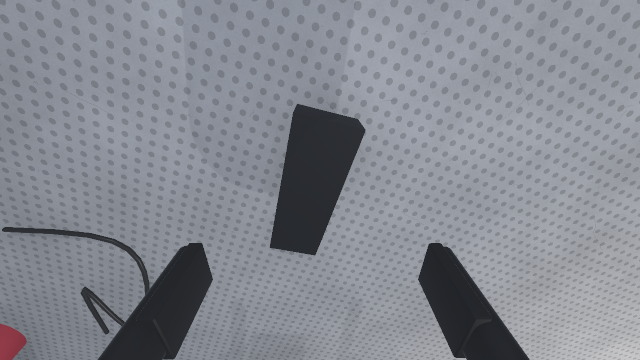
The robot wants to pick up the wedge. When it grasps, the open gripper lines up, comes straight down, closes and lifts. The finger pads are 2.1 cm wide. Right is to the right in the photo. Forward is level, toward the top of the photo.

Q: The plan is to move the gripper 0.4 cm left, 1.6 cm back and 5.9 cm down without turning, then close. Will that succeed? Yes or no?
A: No

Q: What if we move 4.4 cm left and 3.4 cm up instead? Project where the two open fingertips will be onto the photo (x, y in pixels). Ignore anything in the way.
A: (33, 341) and (334, 340)

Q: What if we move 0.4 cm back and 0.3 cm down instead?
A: (212, 263) and (418, 263)

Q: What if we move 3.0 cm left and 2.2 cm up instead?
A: (102, 307) and (367, 307)
